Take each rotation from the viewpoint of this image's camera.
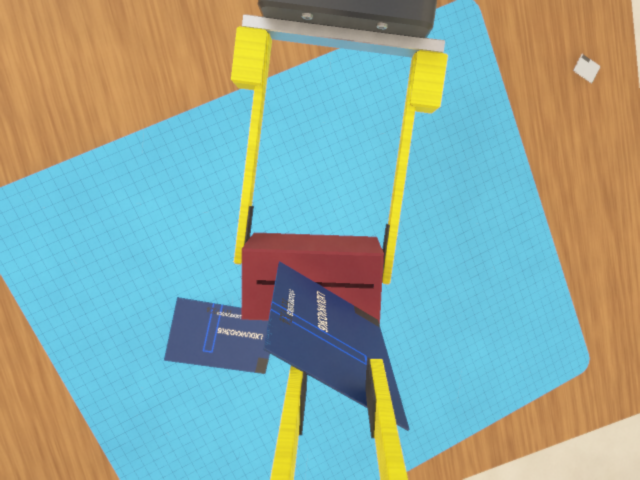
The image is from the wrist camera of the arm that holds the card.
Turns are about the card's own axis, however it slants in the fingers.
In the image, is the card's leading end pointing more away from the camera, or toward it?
away
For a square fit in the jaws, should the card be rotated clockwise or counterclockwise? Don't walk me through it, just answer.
counterclockwise
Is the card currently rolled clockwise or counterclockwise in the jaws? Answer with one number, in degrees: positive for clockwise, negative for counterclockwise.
31
